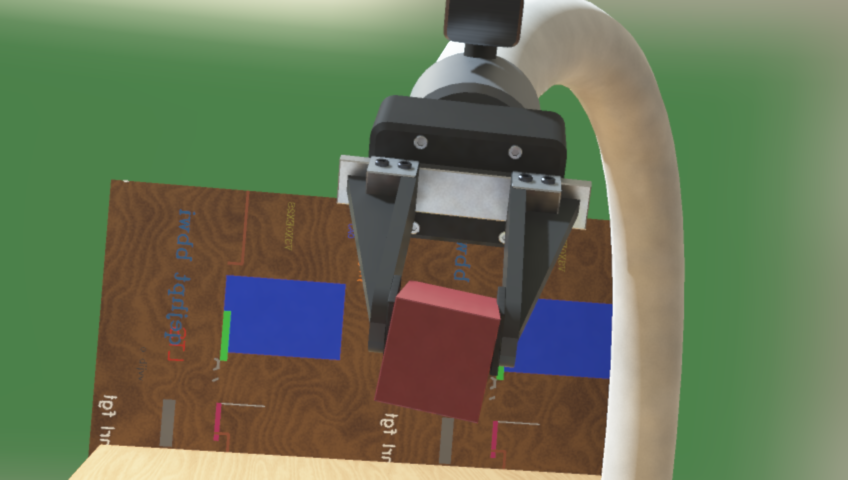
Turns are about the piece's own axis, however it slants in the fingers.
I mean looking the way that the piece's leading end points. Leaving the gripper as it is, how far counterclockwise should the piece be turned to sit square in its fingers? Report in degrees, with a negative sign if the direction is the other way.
-6
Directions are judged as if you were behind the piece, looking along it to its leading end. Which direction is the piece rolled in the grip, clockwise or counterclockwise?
Counterclockwise
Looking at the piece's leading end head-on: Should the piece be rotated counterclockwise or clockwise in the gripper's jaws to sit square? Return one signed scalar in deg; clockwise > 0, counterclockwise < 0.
-6
